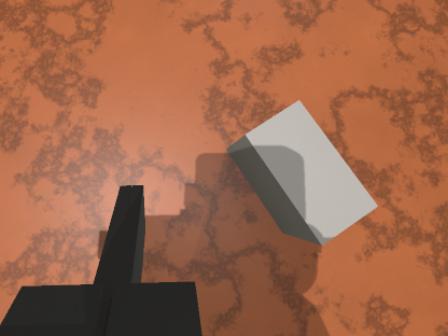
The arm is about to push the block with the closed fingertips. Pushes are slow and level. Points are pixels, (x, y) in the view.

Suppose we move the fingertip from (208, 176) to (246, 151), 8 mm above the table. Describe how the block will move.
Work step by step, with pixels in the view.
In the view, it goes mostly right.
The center of mass is at (290, 173). Projected to the push's height, it's at (278, 175).
The push's line passes above the center of mass.
Pushing right, above the center of mass, turns it clockwise.
Answer: It slides, and turns clockwise by about 15° (seen from above).
